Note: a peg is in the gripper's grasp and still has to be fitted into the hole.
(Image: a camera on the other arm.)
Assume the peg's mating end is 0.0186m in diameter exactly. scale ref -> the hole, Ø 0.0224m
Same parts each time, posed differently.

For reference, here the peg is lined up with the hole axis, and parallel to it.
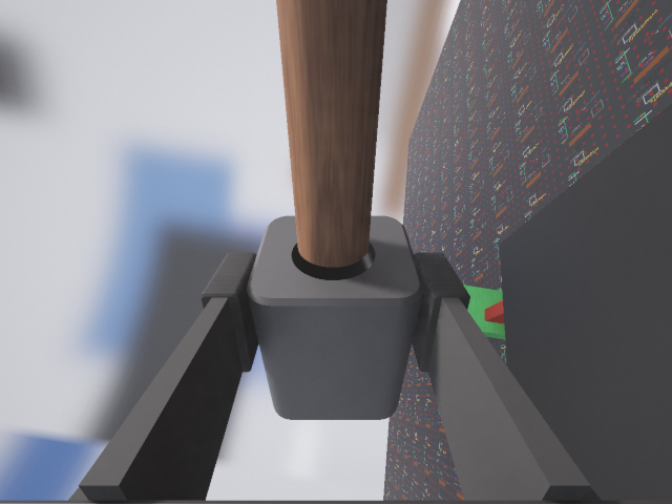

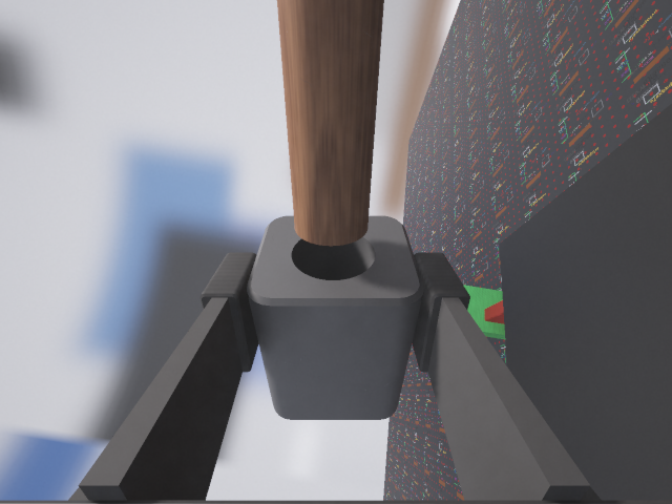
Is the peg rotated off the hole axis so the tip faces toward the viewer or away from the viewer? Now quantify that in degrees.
Toward, 2 degrees

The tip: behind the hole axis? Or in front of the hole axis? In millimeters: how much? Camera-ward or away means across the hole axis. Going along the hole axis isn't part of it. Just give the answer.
Behind, 0.6 mm

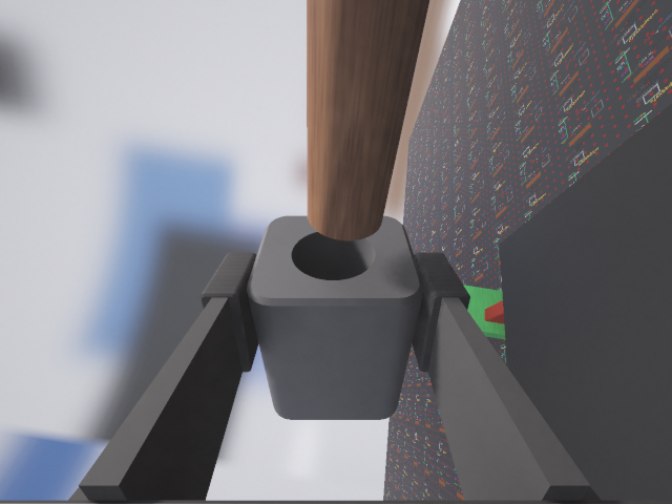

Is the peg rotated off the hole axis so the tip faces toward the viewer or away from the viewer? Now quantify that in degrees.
Away, 8 degrees

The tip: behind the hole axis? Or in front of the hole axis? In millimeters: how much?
0.0 mm
